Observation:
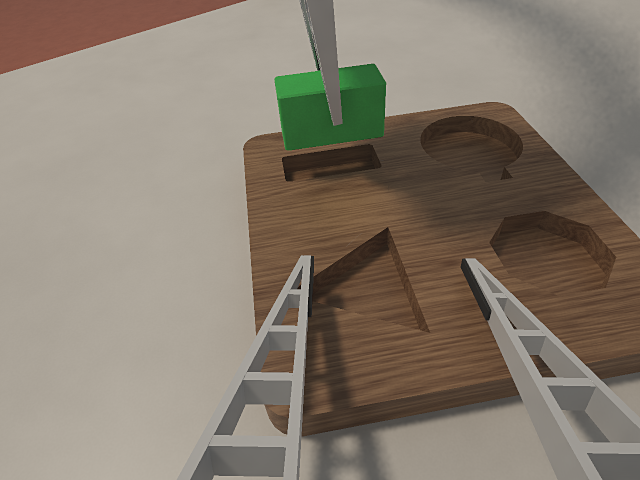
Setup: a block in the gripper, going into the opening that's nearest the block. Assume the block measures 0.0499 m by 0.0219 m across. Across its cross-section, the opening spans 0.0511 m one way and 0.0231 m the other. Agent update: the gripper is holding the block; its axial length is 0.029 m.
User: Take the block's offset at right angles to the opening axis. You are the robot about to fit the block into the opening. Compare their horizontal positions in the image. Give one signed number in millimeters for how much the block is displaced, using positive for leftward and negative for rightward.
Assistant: -1 mm
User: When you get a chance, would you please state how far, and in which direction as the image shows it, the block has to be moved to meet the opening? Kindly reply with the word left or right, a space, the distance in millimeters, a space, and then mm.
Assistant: left 1 mm
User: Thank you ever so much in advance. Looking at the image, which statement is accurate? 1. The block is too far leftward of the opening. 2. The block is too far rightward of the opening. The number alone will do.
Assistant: 2
